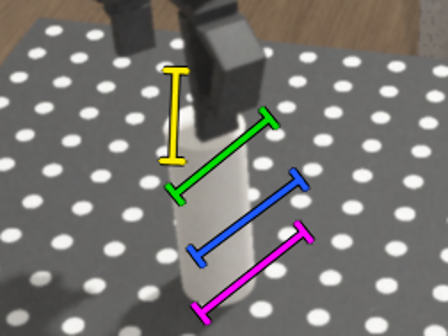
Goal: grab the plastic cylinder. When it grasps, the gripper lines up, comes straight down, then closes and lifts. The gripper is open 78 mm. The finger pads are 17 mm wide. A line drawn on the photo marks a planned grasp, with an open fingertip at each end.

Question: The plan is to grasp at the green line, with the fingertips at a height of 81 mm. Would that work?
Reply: Yes
